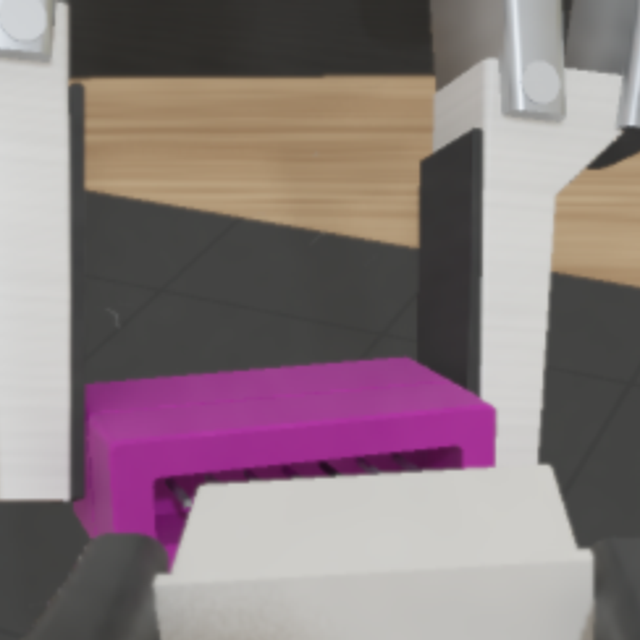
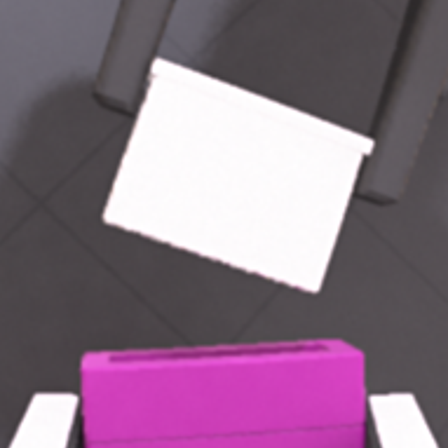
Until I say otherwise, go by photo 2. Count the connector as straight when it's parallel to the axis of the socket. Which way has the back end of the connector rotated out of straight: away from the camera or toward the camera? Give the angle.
Away from the camera, 5°

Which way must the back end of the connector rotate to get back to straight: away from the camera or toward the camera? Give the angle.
Toward the camera, 5°

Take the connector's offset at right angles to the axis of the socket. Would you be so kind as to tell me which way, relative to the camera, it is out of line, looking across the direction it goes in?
Toward the camera

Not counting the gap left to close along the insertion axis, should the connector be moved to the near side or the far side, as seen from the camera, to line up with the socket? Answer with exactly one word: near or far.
far

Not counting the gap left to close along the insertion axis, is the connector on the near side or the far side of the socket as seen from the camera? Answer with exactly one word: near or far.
near

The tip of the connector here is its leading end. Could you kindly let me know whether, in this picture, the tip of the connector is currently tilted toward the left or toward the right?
The tip is tilted toward the left.

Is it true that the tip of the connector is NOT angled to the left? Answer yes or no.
no

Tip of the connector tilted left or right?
Left

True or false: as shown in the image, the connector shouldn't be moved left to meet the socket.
True

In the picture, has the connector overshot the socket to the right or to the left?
It has overshot to the left.
